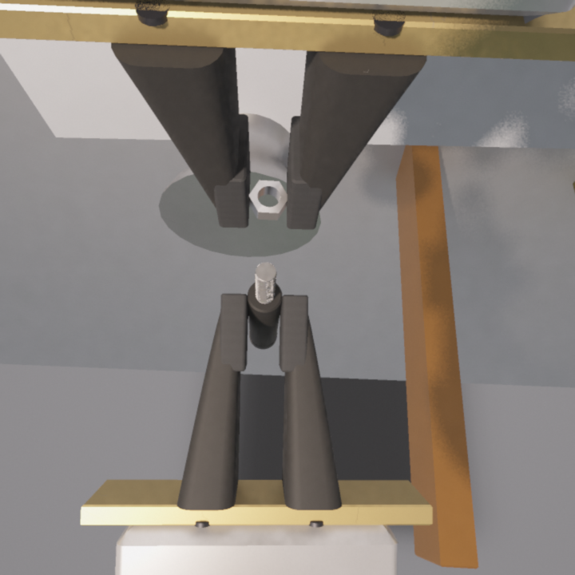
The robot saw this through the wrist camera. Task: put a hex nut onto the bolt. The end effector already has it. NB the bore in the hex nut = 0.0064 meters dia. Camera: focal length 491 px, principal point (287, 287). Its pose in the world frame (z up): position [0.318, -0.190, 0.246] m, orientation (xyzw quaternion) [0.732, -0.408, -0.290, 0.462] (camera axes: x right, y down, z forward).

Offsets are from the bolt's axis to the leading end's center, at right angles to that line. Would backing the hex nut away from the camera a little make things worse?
Yes
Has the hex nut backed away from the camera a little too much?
Yes
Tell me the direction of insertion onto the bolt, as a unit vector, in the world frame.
[-0.89, -0.45, -0.07]
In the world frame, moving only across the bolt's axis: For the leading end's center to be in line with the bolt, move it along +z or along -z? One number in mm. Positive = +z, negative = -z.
20
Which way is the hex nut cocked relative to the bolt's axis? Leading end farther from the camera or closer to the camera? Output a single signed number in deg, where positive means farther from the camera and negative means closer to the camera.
3
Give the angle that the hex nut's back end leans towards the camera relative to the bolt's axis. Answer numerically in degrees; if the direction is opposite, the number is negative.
3
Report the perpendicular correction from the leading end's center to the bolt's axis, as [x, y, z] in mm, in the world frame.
[-0.9, -1.4, 19.9]
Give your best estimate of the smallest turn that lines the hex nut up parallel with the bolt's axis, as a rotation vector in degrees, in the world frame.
[-2, 3, 3]
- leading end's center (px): (267, 204)
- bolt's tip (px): (266, 271)
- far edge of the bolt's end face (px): (266, 261)
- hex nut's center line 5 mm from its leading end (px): (268, 196)
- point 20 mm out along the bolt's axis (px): (267, 240)
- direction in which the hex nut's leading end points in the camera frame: [-0.10, 0.28, 0.96]
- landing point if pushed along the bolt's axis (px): (267, 207)
